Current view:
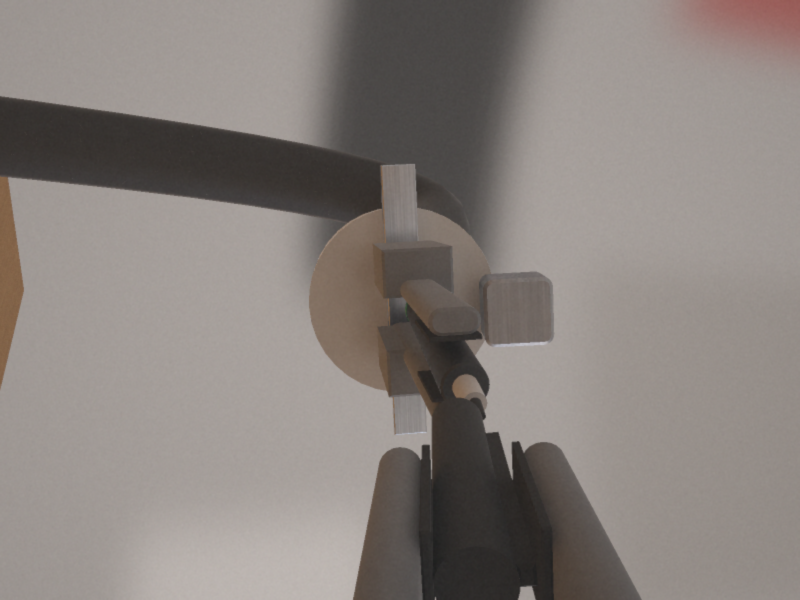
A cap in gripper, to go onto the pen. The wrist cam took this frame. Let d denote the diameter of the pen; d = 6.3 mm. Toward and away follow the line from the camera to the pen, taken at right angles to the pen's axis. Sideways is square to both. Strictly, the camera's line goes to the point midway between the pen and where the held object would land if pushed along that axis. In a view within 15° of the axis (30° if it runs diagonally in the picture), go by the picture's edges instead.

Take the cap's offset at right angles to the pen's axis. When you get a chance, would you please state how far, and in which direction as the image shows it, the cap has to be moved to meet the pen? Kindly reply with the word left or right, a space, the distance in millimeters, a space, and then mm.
right 5 mm

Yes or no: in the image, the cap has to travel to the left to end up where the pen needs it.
No

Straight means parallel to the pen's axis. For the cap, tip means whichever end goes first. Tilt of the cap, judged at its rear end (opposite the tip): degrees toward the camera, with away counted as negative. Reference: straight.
7°

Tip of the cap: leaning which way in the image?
Right
